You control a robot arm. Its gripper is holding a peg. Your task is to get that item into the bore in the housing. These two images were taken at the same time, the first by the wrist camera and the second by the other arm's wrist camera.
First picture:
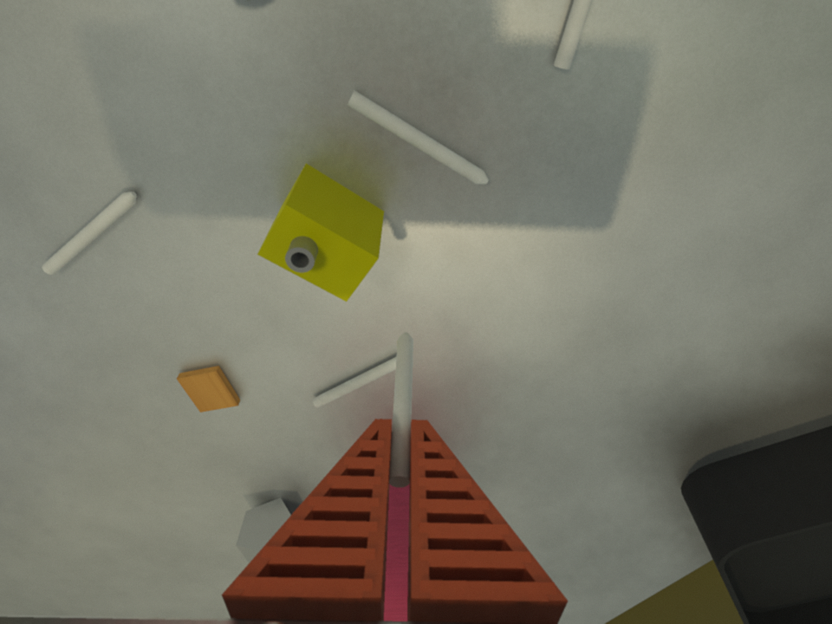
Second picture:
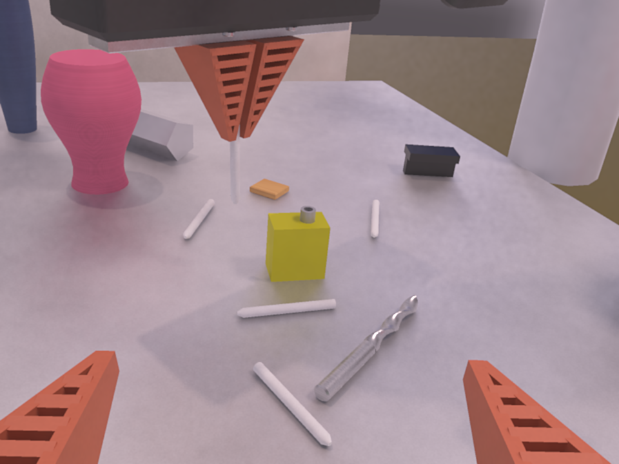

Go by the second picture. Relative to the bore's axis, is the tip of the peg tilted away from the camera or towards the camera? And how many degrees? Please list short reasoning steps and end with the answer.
Tip at x=235, y=203
30 mm back along its center line: x=234, y=144
If it were straight, that would be at x=236, y=145
The difference has a component of 1.3 px away from the camera
At about 0.77 px/mm, that's 1.3 / 0.77 = 1.7 mm
Its tail end leans asin(1.7 / 30) = 3° that way, so its tip points towards the camera
So: 3 degrees towards
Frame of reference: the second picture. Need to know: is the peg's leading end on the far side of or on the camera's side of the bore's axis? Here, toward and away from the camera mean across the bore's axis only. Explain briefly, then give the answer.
The second picture: tip at x=235, y=203, bore at x=308, y=209
The first picture: tip at x=405, y=334, bore at x=299, y=260
Let g be the gap along the axis, d the offset away from the second picture's camera, and s the offset to the right in the second picture
s ≈ -36.1 mm
In the second picture it looks -0.7 mm out along the axis: 0.9 g + 0.44 d + 0.03 s = -0.7
In the first picture it looks 9.6 mm out along the axis: 0.54 g + 0.78 d - 0.31 s = 9.6
Solving: g = 2.2 mm, d = -3.5 mm
So: Camera's side
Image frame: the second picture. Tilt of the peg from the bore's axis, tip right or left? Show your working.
Tip at x=235, y=203
30 mm back along its center line: x=234, y=144
If it were straight, that would be at x=236, y=145
The difference has a component of 2.5 px left
At about 2.16 px/mm, that's 2.5 / 2.16 = 1.2 mm
Its tail end leans asin(1.2 / 30) = 2° that way, so its tip points right
So: Right
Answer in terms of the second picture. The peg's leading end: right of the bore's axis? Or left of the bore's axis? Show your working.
Tip at x=235, y=203, bore at x=308, y=209
Gap along the axis ≈ 2.3 mm
Pushed straight in, it lands at x=235, y=207
Its miss has a component of 72.9 px left
Scale that way ≈ 2.02 px/mm
Offset = 72.9 / 2.02 = 36.1 mm
So: Left
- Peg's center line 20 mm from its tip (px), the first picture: x=403, y=386
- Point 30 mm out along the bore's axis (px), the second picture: x=313, y=152
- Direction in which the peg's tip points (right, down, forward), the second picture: [-0.04, 0.90, 0.43]
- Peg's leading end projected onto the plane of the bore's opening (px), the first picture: x=405, y=329
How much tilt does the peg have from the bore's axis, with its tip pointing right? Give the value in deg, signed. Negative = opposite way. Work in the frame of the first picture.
0
